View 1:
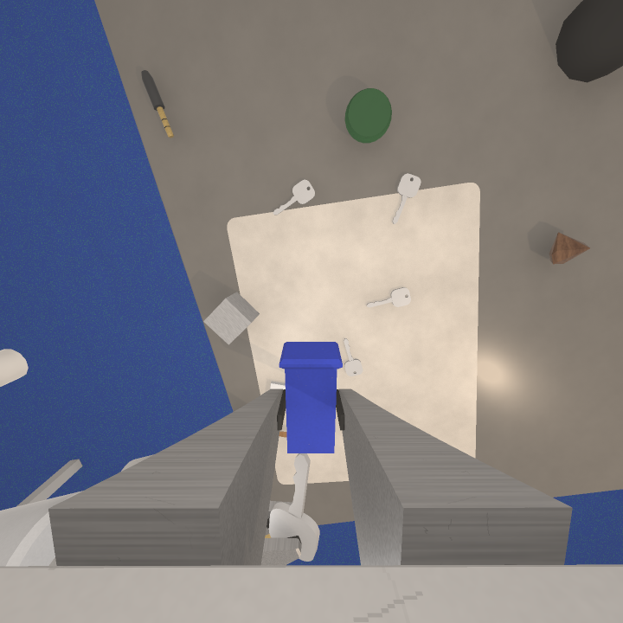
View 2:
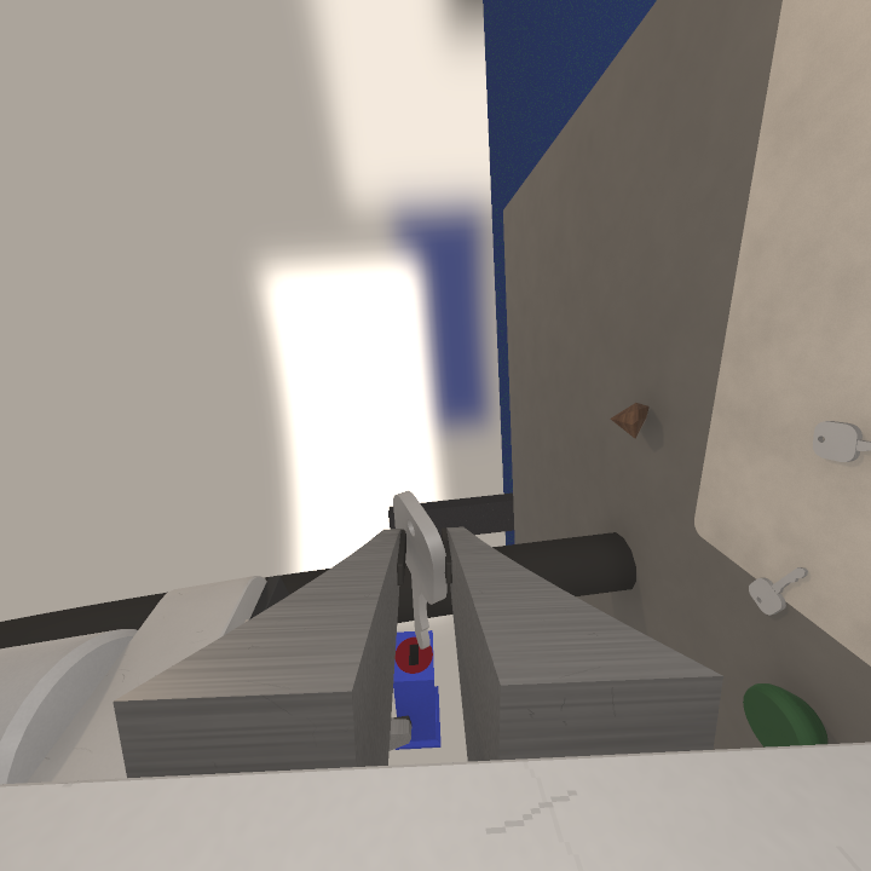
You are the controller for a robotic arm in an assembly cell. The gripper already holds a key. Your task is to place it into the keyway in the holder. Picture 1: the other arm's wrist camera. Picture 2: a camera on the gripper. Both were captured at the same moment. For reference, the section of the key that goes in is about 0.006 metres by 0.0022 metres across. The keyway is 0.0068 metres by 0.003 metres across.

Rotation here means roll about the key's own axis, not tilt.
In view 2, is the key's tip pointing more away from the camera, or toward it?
away

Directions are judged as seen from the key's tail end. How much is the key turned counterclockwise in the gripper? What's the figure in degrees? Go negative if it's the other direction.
25
